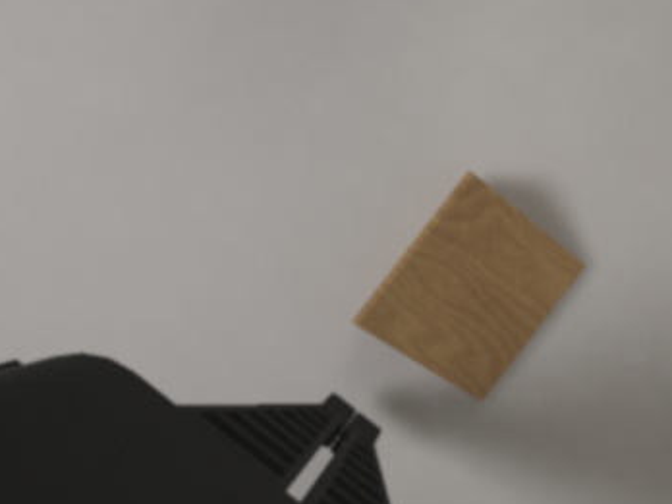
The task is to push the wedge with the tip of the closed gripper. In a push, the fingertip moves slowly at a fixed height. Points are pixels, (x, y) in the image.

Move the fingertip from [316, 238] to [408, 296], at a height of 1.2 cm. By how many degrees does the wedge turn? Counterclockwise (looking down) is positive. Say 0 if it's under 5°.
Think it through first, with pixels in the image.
In the image, it goes mostly right.
The center of mass is at [460, 278].
The push's line passes below the center of mass.
Pushing right, below the center of mass, turns it counterclockwise.
Answer: 20
